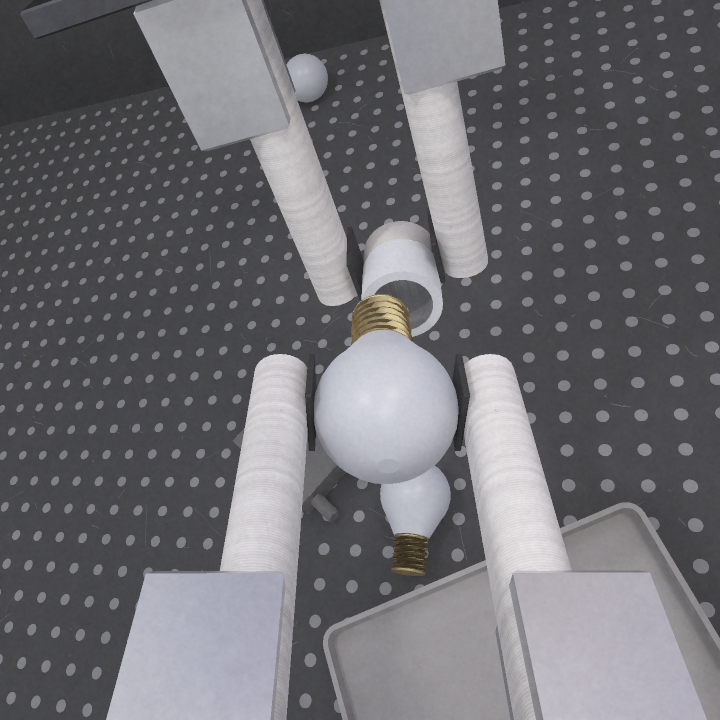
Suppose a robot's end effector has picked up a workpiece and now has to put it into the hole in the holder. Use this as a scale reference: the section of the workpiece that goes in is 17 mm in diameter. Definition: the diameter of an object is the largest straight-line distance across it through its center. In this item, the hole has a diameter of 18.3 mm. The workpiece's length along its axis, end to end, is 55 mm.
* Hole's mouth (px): (401, 306)
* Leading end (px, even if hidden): (380, 316)
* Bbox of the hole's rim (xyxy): [371, 280, 433, 330]
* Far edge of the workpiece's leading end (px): (381, 337)
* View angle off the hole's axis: 35.4 degrees
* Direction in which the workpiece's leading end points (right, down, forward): [0.00, -0.65, 0.76]
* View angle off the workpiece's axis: 37.0 degrees
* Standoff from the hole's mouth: 5.4 mm
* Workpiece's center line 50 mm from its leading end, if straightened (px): (379, 446)
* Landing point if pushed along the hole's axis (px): (380, 305)
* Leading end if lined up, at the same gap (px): (402, 317)
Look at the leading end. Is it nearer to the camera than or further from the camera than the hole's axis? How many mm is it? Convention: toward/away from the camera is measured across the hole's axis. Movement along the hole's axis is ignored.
Nearer, 0.3 mm
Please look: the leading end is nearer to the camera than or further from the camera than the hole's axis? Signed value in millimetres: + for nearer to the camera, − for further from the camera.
0.3
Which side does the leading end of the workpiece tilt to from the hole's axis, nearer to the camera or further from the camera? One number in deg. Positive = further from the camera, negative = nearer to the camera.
-0.7
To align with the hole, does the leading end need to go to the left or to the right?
Right
